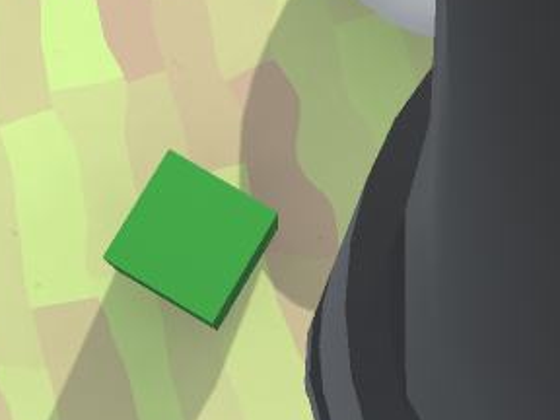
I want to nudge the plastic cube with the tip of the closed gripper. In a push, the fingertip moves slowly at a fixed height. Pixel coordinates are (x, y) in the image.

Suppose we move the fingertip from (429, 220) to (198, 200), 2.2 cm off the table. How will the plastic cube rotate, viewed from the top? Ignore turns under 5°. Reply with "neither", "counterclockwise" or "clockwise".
counterclockwise
